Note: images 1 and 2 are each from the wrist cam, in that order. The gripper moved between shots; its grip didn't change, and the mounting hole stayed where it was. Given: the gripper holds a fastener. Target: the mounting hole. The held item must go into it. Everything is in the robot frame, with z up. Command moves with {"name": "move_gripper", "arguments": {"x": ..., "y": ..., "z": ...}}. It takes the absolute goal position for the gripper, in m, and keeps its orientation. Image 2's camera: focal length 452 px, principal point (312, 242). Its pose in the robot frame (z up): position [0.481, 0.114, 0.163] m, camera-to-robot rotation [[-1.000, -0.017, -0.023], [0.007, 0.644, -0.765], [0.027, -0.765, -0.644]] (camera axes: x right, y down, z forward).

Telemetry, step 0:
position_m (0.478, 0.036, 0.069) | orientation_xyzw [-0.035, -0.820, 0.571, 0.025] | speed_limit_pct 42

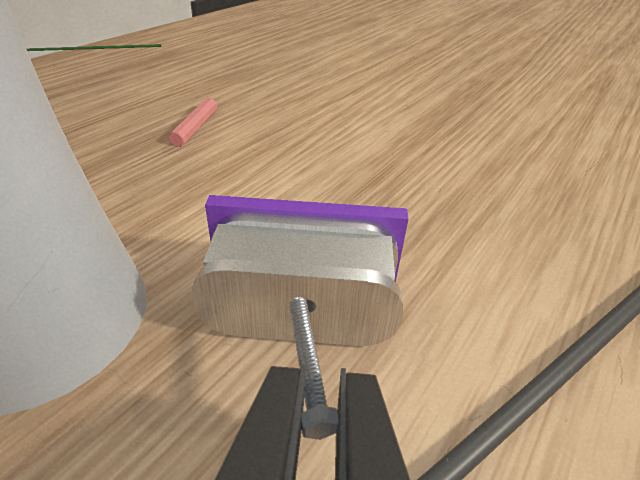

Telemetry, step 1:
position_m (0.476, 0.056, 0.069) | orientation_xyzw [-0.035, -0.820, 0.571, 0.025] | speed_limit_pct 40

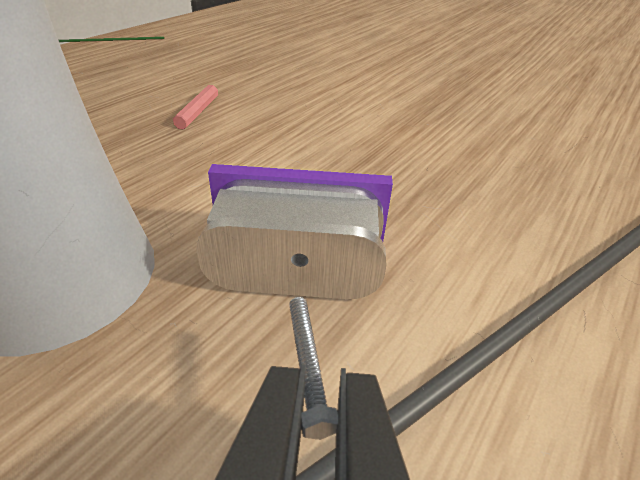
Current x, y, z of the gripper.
(0.476, 0.056, 0.069)
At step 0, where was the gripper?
(0.478, 0.036, 0.069)
